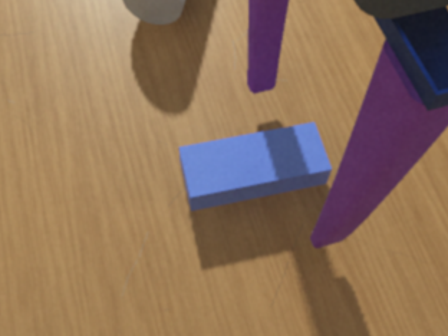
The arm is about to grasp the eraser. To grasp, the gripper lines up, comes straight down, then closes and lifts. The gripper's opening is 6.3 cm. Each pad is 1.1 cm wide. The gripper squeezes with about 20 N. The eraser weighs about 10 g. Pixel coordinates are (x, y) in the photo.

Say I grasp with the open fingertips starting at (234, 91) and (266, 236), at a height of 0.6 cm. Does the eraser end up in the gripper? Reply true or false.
true
